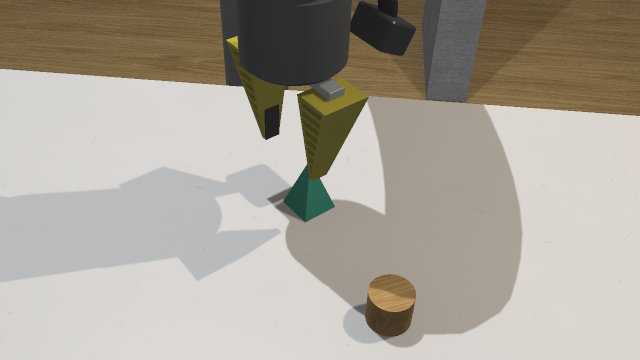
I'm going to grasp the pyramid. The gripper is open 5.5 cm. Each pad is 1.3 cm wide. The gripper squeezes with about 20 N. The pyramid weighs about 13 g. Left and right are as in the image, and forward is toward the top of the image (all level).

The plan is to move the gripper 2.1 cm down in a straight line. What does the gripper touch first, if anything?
Nothing
